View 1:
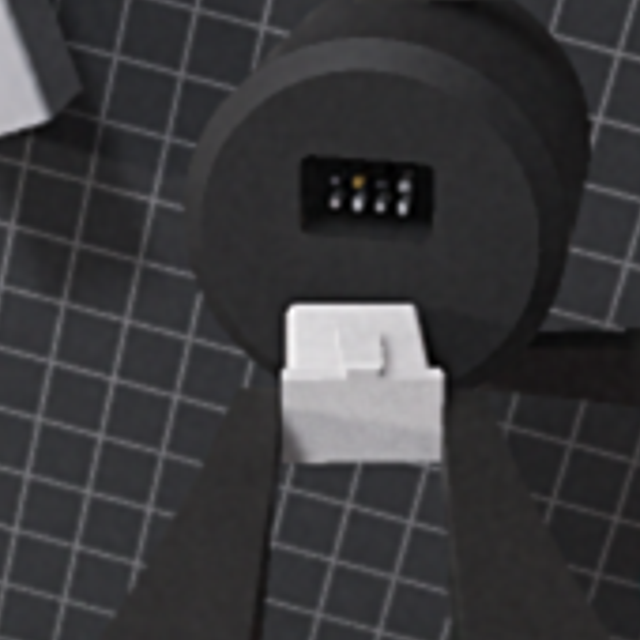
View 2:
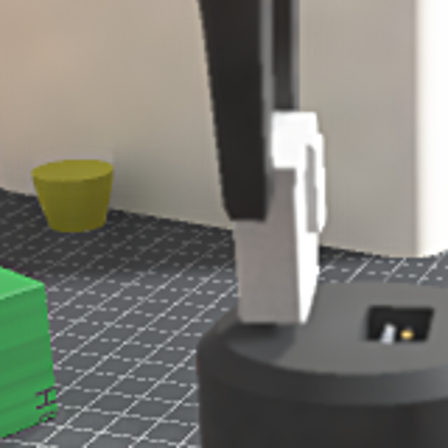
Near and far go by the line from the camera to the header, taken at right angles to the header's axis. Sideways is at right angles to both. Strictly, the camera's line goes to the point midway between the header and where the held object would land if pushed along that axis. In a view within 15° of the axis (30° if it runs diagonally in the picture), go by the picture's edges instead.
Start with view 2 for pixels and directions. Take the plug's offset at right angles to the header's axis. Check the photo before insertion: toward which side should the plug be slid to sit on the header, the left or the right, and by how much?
The right, 11.9 mm
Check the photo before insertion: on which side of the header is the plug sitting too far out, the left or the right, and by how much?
The left, 11.9 mm
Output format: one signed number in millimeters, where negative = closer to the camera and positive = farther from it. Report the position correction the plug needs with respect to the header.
-2.2
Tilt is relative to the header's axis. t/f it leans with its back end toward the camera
true
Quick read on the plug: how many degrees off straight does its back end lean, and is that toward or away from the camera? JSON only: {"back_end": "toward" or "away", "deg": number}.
{"back_end": "toward", "deg": 13}
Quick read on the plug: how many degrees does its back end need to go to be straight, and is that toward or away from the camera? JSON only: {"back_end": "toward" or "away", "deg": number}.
{"back_end": "away", "deg": 13}
